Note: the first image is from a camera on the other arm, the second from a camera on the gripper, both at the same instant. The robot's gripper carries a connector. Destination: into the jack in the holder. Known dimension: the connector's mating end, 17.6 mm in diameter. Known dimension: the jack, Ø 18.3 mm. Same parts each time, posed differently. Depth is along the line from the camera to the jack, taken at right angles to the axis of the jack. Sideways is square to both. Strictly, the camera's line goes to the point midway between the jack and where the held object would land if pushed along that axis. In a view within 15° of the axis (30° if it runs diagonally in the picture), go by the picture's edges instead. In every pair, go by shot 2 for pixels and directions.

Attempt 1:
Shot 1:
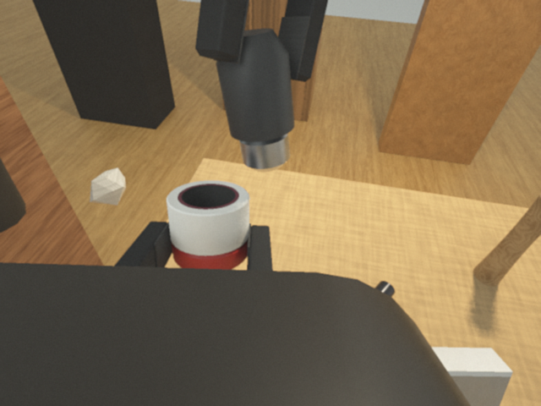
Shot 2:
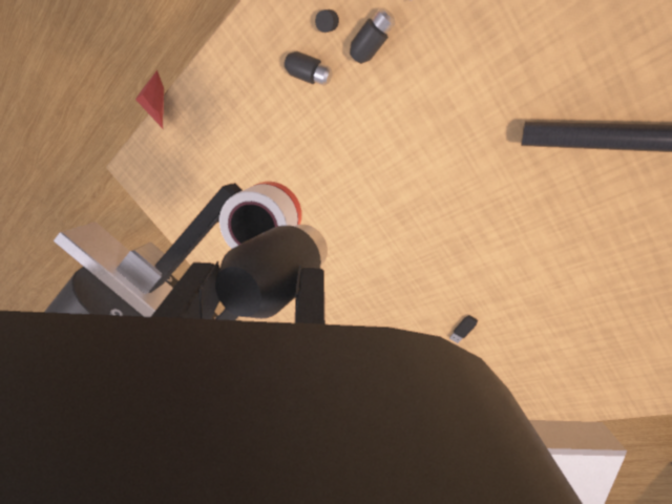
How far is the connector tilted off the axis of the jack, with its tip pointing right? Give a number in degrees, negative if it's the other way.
12.2

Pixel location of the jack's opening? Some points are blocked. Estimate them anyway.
(252, 226)

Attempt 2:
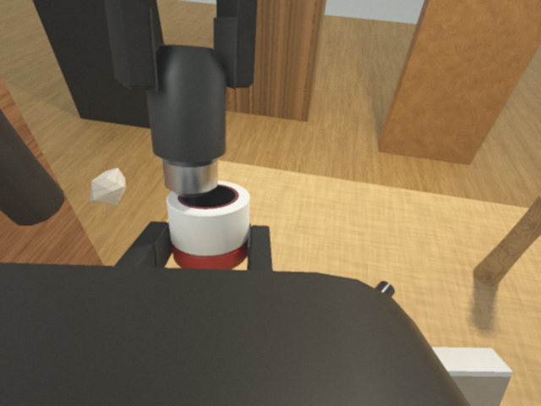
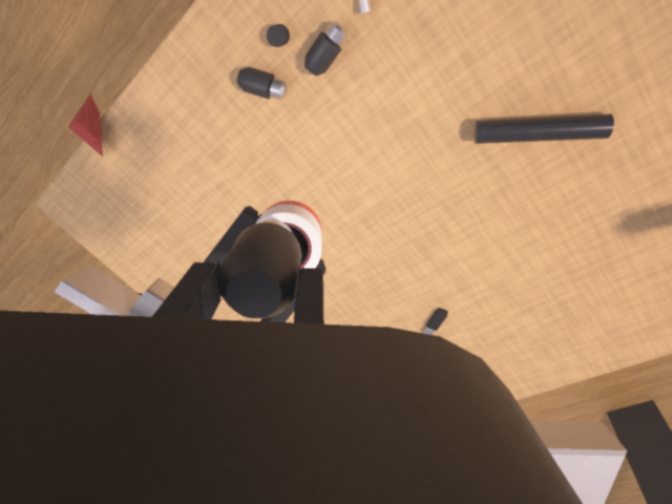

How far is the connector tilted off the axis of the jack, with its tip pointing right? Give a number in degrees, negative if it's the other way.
-1.4

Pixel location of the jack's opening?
(284, 248)

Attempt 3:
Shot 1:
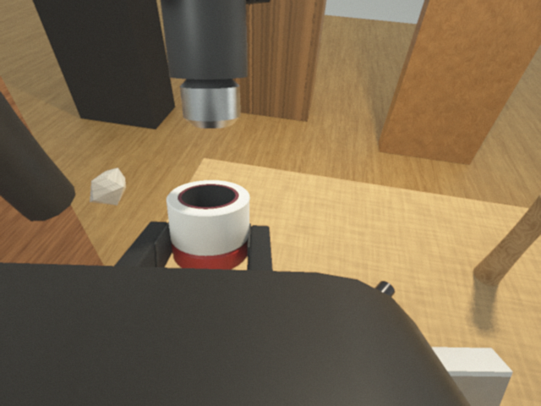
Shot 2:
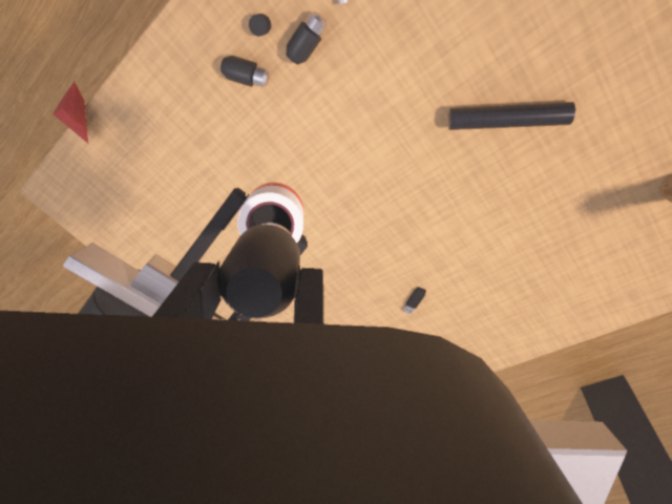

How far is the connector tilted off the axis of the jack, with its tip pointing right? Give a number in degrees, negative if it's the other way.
1.5

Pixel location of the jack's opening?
(270, 224)

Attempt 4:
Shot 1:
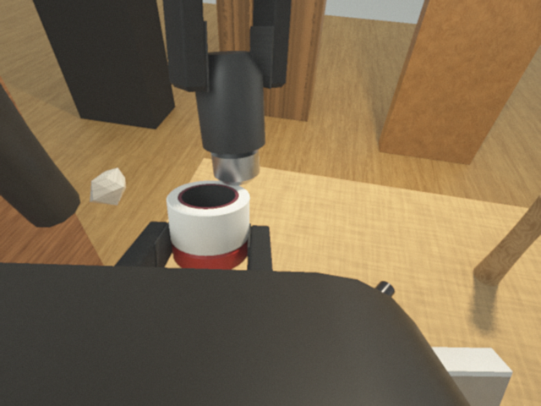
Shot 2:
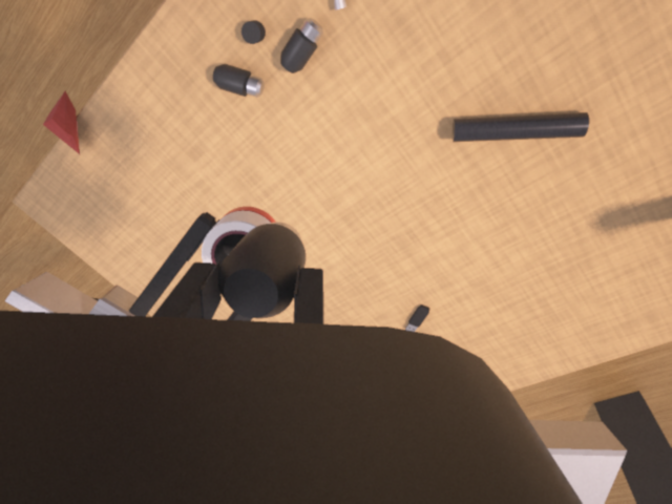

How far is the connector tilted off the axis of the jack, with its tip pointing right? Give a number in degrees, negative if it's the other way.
4.7

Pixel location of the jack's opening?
(238, 256)

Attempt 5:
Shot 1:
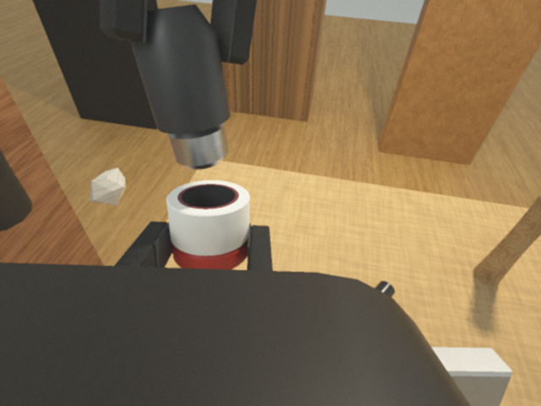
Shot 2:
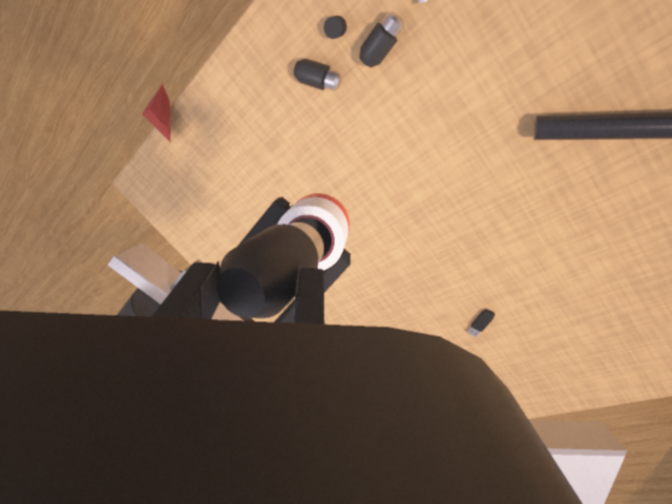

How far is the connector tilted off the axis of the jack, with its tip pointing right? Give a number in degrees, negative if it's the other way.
10.8

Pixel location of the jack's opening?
(309, 239)
